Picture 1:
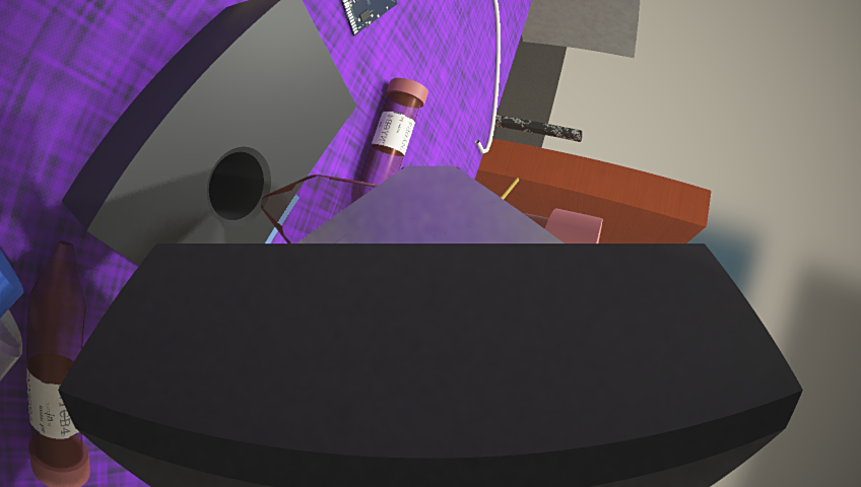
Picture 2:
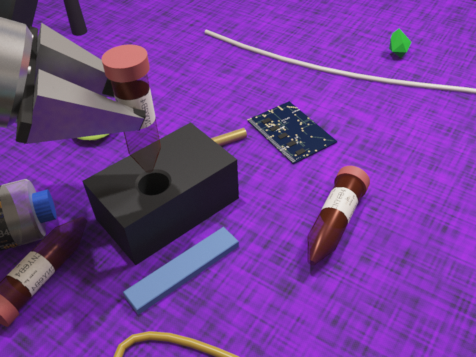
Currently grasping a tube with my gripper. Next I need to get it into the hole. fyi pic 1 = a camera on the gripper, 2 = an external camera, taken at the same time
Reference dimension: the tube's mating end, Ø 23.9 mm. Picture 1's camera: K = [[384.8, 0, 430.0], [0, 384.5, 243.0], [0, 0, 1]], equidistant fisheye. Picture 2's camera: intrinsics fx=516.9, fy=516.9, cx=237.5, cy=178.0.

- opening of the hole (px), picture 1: (240, 187)
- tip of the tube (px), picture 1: (267, 203)
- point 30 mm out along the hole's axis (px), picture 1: (297, 203)
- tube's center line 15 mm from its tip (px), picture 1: (298, 211)
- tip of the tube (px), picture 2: (149, 170)
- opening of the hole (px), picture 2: (153, 182)
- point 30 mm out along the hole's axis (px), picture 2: (147, 154)
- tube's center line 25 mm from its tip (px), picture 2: (143, 145)
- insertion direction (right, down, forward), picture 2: [0.03, 0.70, 0.72]
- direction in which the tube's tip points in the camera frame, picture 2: [0.04, 0.72, 0.69]
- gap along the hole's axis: 15.9 mm
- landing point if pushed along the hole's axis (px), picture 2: (152, 184)
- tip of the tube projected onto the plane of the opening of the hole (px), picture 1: (240, 194)
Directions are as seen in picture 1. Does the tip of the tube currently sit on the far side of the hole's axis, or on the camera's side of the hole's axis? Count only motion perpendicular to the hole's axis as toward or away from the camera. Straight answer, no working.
far side
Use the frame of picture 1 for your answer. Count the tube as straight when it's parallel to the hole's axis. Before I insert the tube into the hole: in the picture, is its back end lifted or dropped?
Lifted
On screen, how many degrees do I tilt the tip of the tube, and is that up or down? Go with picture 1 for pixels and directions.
2°, up
